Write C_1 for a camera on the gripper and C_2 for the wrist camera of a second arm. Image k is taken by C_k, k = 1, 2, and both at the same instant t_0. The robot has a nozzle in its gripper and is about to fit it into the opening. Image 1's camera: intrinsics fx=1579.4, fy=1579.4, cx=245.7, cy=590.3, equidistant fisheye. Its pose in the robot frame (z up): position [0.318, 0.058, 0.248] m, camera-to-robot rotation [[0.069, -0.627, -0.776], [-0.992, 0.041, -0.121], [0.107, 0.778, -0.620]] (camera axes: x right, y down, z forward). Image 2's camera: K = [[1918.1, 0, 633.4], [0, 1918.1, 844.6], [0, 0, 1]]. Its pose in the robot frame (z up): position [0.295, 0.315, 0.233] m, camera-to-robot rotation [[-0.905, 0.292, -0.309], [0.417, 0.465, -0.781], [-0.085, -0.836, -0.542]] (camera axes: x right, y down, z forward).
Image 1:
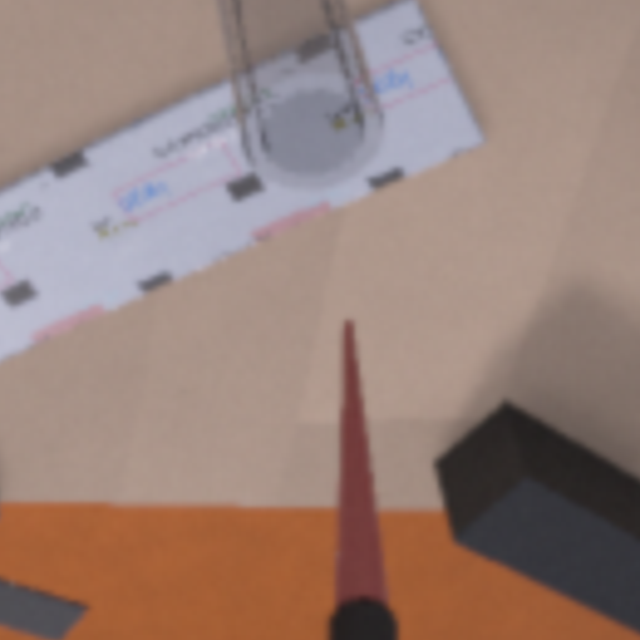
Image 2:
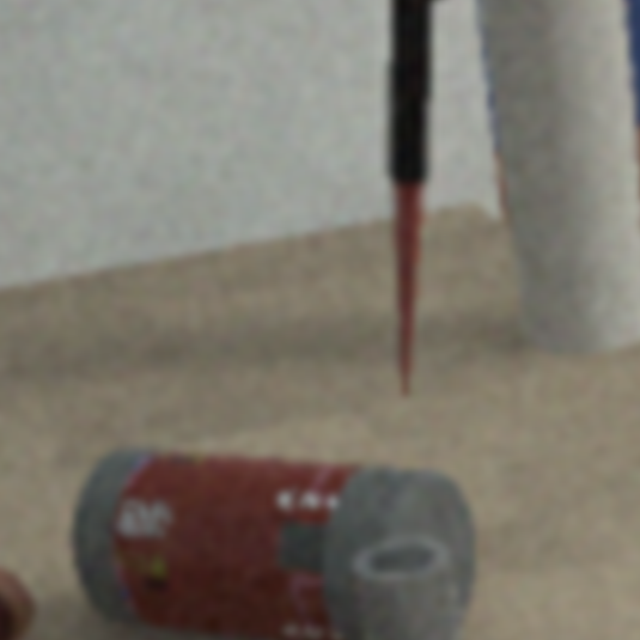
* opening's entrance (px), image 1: x=313, y=133
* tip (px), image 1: x=348, y=323
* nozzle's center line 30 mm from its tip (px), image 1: x=360, y=576
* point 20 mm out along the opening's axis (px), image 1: x=340, y=243
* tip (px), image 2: x=404, y=396
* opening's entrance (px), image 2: x=401, y=559
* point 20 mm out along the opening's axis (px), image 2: x=383, y=444
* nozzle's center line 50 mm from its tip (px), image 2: x=410, y=66
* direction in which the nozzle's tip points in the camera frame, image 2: [-0.08, 0.82, 0.57]
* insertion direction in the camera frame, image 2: [0.08, 0.84, 0.54]
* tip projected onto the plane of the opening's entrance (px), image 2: x=428, y=551
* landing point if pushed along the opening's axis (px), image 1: x=312, y=168
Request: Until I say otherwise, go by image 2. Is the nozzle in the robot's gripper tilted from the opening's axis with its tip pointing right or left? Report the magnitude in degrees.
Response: left, 9°
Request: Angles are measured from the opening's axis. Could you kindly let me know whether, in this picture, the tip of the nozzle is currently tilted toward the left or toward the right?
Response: The tip is tilted toward the left.
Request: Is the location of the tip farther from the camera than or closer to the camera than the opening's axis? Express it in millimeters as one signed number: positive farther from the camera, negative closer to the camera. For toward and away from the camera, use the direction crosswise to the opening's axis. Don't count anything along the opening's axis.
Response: 2
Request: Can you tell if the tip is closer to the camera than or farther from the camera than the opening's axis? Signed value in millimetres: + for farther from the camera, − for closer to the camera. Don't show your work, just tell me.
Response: 2
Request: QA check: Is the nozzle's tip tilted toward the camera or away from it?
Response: The tip is tilted 3° away from the camera.
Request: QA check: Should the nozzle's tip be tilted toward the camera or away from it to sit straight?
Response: The tip should be tilted 3° toward the camera.
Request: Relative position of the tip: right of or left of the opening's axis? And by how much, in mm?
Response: right, 5 mm
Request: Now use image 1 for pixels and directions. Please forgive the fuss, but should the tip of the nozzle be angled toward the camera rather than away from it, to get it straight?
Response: No
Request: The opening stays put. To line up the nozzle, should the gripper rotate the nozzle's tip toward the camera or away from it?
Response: Rotate the tip 6° away from the camera.
